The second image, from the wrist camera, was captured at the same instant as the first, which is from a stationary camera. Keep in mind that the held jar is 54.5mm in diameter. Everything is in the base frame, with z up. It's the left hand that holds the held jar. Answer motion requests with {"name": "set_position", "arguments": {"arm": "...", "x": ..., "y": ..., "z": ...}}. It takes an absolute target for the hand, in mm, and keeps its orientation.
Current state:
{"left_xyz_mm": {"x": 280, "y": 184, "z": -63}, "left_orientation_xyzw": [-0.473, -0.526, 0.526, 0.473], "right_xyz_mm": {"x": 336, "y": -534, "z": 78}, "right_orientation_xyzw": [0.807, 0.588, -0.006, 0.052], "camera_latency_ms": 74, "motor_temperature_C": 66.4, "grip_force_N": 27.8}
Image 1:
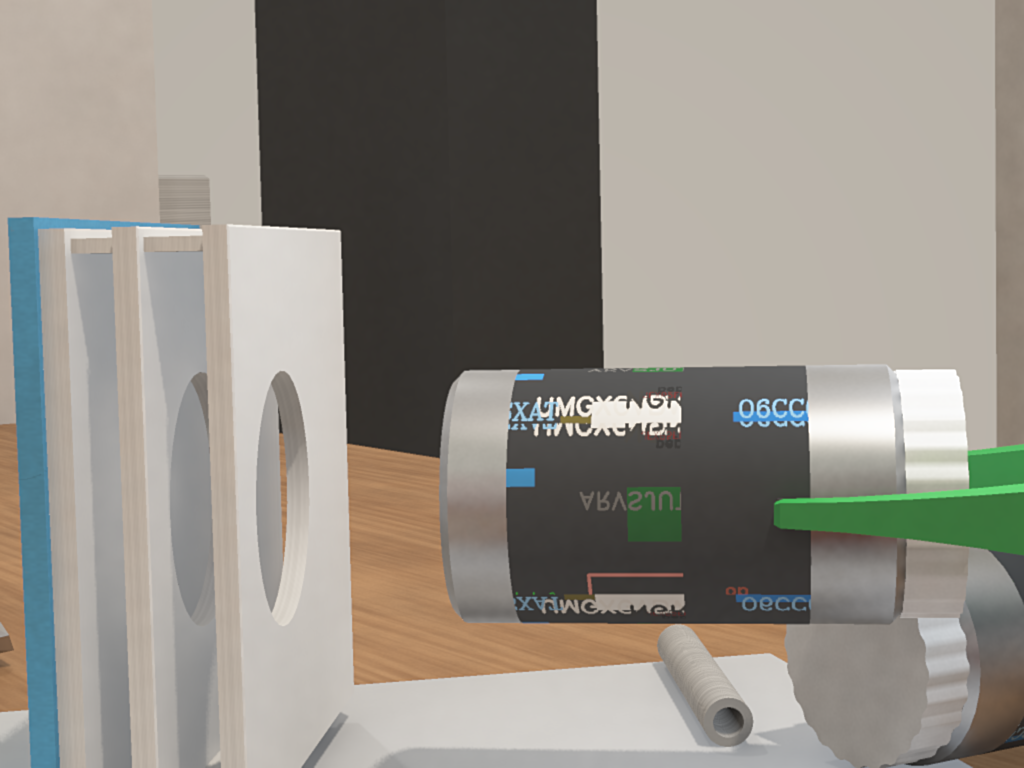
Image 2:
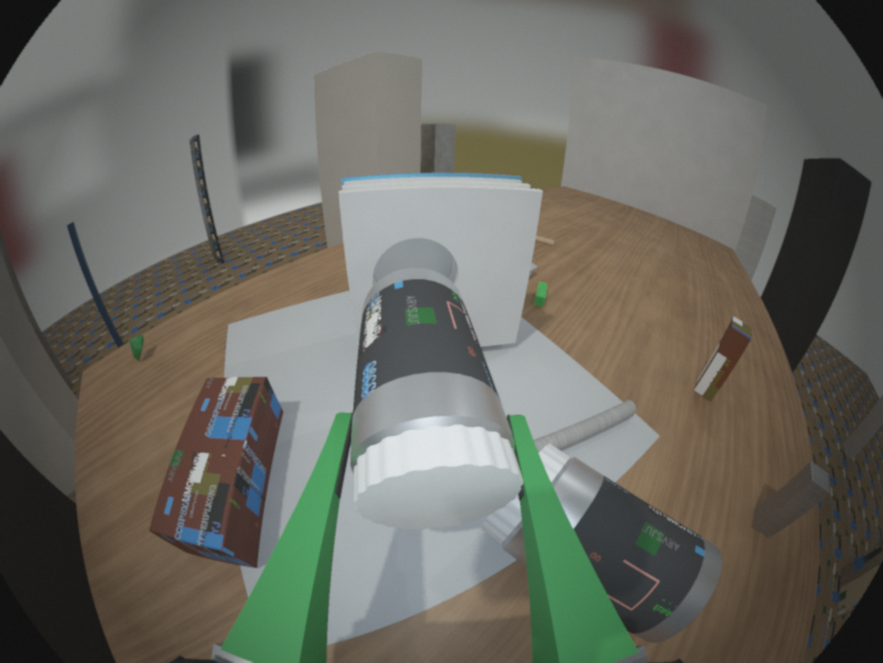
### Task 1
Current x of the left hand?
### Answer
280 mm
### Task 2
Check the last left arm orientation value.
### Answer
[-0.473, -0.526, 0.526, 0.473]
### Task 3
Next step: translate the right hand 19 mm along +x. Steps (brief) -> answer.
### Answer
Now at {"x": 336, "y": -534, "z": 78}
Move by {"x": 19, "y": 0, "z": 0}
x: 336 + 19 = 355
y: -534 + 0 = -534
z: 78 + 0 = 78
=> {"name": "set_position", "arguments": {"arm": "right", "x": 355, "y": -534, "z": 78}}
